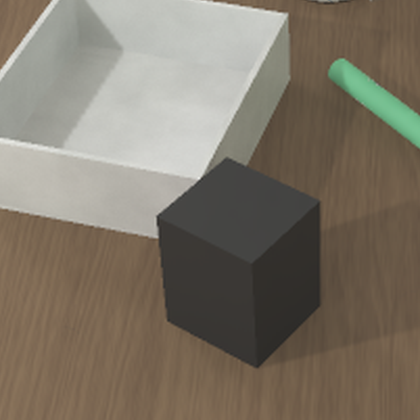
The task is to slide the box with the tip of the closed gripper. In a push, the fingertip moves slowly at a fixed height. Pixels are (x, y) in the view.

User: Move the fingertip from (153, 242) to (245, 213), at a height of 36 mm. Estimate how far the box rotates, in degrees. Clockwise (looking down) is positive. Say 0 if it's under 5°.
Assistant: 23
